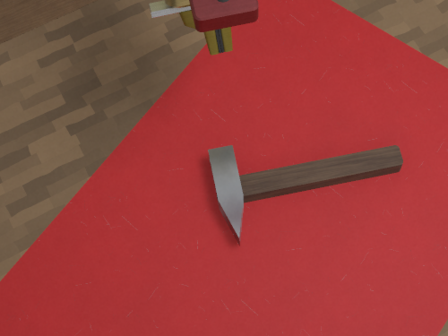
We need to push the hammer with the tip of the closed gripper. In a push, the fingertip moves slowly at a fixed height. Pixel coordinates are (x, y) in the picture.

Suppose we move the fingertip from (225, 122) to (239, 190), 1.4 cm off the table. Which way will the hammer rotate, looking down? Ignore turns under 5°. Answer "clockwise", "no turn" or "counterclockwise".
no turn
